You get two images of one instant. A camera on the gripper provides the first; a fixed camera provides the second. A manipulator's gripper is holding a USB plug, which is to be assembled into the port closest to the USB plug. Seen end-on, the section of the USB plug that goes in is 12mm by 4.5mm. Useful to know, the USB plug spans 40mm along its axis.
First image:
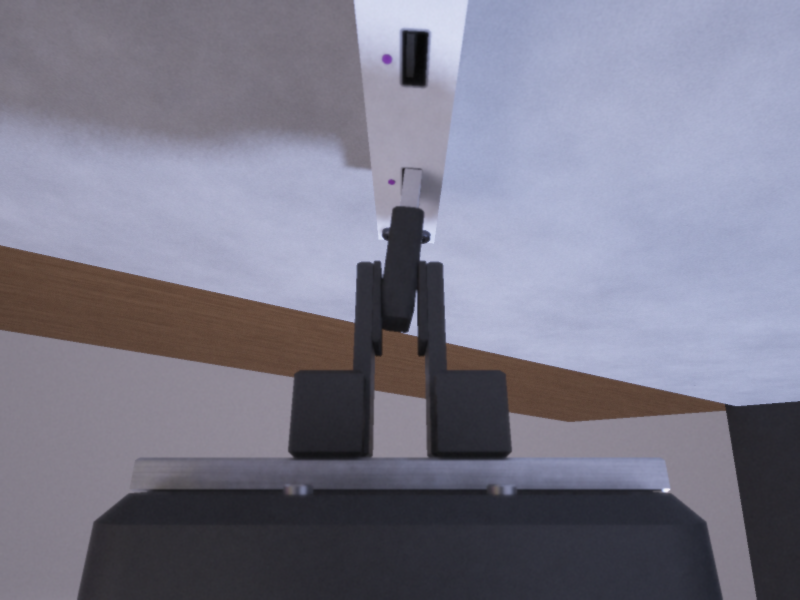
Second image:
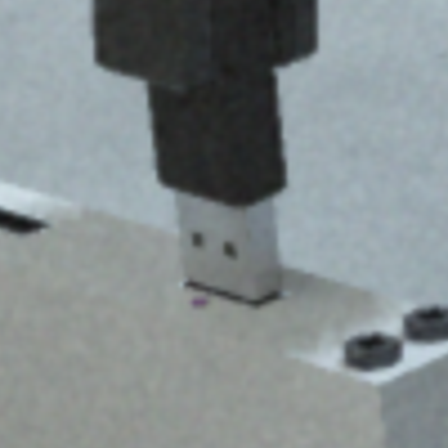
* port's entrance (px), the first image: (410, 182)
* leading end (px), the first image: (413, 182)
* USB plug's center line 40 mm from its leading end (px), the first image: (395, 324)
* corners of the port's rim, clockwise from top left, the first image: (402, 167), (420, 169), (419, 196), (402, 195)
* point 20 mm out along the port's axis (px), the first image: (404, 249)
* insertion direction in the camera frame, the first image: [0.09, -0.93, 0.35]
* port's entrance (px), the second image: (233, 289)
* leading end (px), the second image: (233, 284)
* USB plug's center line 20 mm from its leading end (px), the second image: (215, 120)
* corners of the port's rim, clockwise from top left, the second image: (180, 284), (211, 271), (286, 294), (256, 307)
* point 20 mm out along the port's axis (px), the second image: (218, 123)
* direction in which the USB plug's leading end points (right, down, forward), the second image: [0.09, 0.91, 0.42]
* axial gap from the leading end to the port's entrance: 0.02 cm
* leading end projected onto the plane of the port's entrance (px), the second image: (233, 286)
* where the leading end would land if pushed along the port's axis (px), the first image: (413, 181)

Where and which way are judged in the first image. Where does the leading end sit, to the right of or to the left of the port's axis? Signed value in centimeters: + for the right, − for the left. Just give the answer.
0.06

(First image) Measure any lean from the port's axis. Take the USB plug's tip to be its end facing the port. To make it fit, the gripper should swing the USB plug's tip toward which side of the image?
Left
